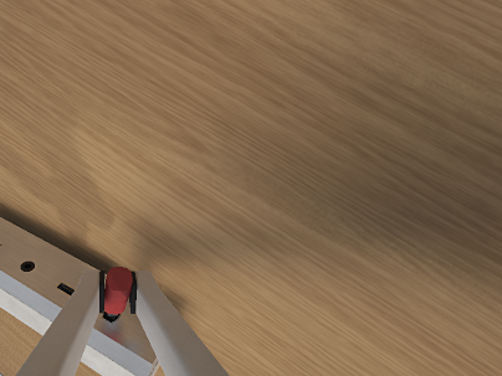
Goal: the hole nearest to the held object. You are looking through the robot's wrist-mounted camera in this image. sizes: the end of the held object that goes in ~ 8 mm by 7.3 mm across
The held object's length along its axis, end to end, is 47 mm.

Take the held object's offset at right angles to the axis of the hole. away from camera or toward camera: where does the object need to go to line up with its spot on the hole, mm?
toward camera, 3 mm
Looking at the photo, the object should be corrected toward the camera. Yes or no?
Yes
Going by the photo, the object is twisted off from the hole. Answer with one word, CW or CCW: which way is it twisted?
CCW
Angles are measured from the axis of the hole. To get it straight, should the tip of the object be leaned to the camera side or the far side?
Lean it 15° to the camera side.
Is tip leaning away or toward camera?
away
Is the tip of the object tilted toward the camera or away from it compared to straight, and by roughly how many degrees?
Away from the camera, 15°
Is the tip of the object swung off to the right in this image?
No.
